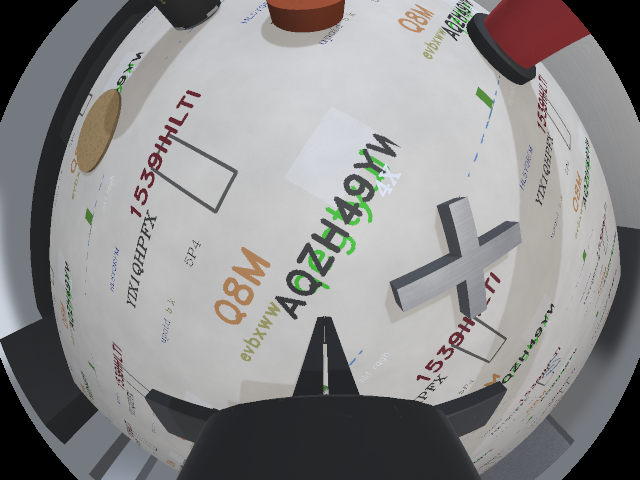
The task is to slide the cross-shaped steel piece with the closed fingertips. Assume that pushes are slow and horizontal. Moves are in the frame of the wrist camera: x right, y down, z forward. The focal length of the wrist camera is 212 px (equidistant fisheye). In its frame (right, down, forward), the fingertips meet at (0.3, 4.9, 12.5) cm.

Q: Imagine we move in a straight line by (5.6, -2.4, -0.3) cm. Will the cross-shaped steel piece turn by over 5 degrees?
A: No.

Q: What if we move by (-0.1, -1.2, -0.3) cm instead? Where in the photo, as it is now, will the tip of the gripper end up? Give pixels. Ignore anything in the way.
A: (322, 301)
